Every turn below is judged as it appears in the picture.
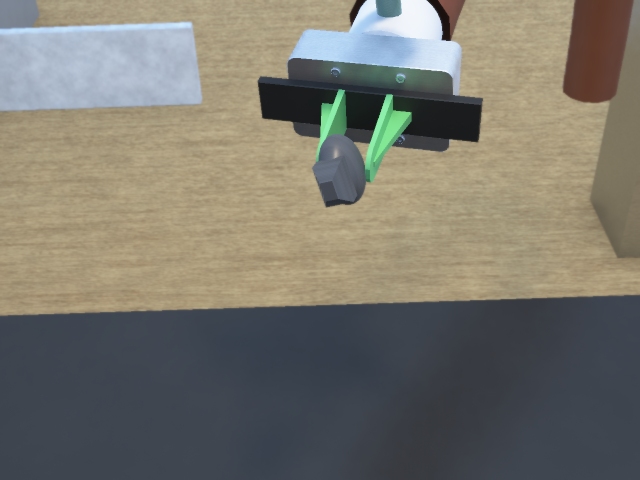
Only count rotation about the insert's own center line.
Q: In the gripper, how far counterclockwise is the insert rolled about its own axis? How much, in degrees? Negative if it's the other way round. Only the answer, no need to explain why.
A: 20
